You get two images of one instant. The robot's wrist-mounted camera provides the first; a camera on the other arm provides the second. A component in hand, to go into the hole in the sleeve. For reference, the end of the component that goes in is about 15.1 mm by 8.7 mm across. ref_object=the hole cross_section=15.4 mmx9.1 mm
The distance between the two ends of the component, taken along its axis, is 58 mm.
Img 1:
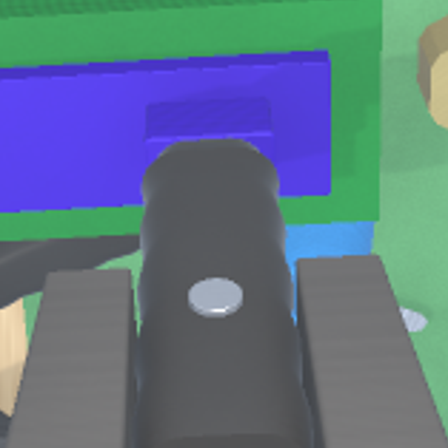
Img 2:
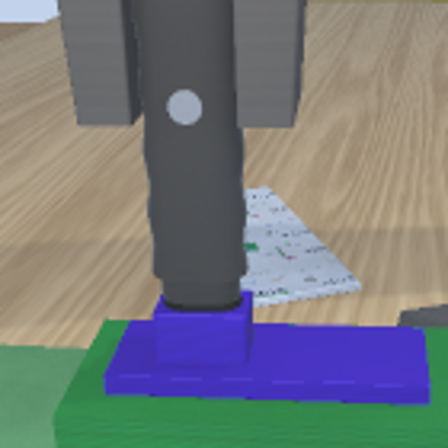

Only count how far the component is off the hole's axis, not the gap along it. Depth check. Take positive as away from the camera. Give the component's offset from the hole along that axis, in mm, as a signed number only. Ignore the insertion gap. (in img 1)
-2.7

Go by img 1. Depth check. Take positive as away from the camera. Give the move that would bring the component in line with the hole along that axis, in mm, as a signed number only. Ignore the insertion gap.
+2.7
